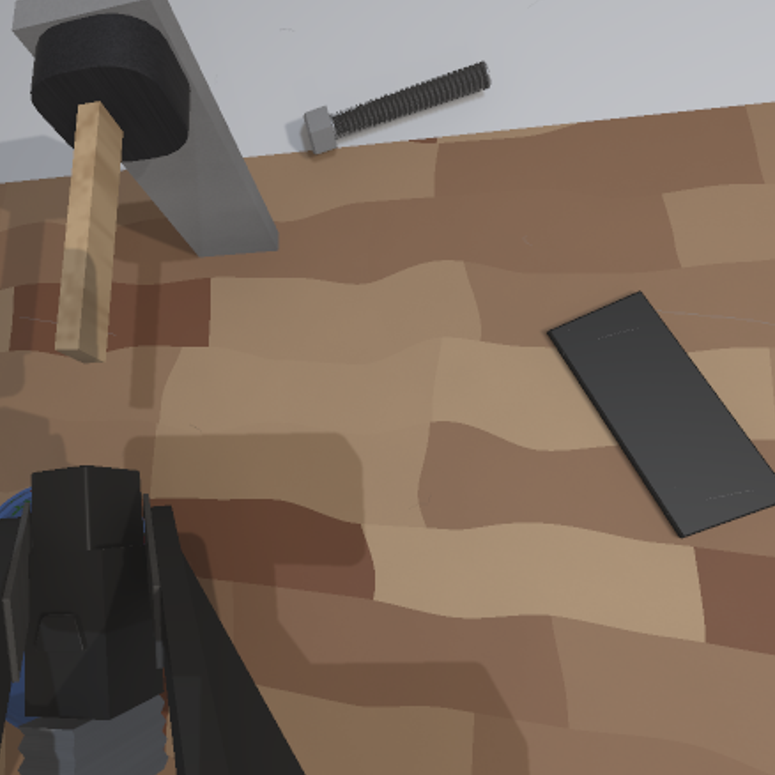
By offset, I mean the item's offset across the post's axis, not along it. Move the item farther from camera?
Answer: Yes
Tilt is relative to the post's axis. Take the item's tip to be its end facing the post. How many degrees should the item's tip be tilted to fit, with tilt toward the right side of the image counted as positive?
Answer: 7°
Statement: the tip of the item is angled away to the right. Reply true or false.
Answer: false
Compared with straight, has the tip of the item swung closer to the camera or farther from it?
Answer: farther
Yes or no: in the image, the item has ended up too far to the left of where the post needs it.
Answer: No
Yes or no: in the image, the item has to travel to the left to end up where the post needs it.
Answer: Yes
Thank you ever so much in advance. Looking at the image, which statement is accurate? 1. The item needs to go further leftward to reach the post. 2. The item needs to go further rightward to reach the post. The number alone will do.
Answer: 1
